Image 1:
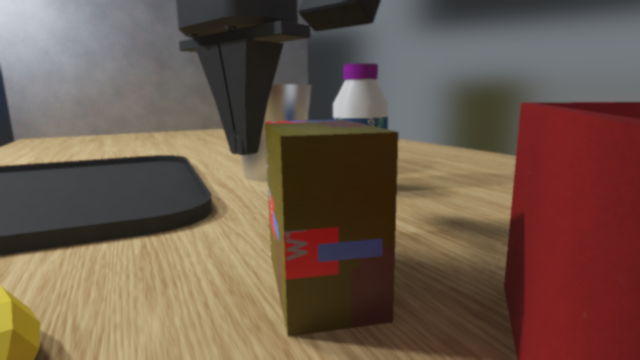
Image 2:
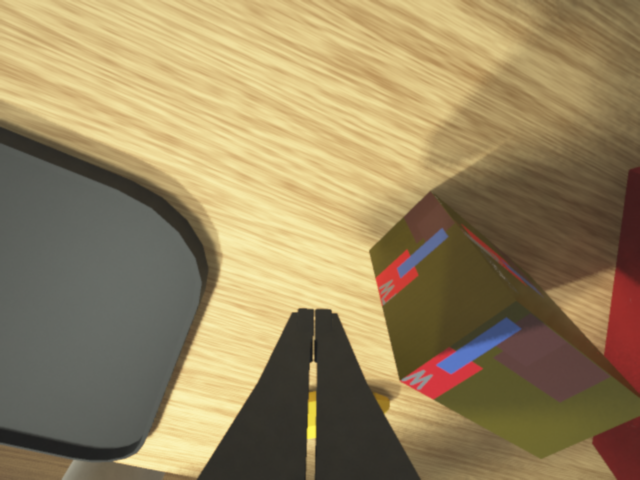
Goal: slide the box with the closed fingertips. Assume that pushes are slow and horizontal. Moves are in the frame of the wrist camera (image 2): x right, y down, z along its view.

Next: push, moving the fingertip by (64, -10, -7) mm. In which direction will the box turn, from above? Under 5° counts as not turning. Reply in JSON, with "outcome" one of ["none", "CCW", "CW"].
{"outcome": "CW"}

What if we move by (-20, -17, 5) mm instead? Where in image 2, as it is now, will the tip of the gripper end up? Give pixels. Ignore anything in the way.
(259, 270)

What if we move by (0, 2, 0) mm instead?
(314, 324)

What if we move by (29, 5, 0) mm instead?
(396, 332)

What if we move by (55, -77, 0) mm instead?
(471, 97)

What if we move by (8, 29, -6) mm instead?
(338, 412)

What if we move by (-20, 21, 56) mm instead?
(278, 332)

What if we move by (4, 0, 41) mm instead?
(324, 297)

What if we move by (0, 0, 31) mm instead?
(315, 302)
